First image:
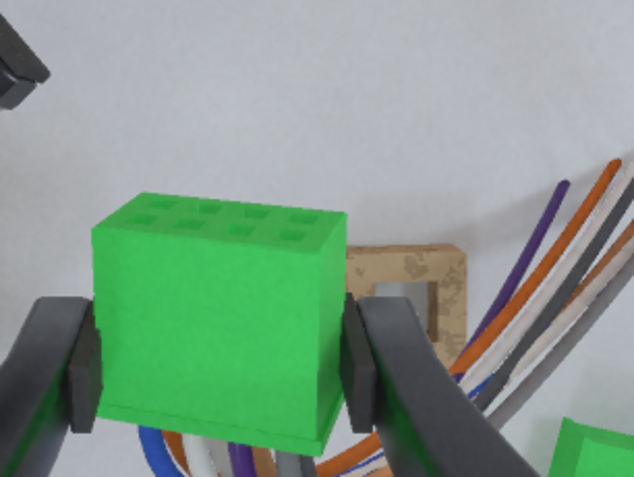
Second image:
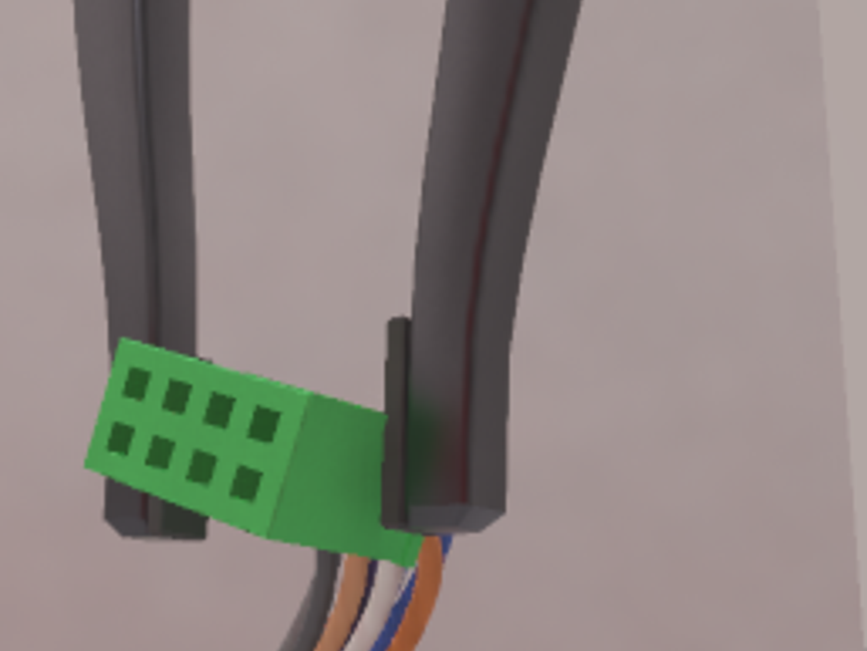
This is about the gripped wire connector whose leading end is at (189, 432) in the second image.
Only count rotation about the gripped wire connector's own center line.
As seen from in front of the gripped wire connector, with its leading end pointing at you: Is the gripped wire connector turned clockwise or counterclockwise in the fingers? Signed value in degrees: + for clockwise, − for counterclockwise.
+18
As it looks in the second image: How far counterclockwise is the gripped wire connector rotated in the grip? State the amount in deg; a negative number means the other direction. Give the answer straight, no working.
-18
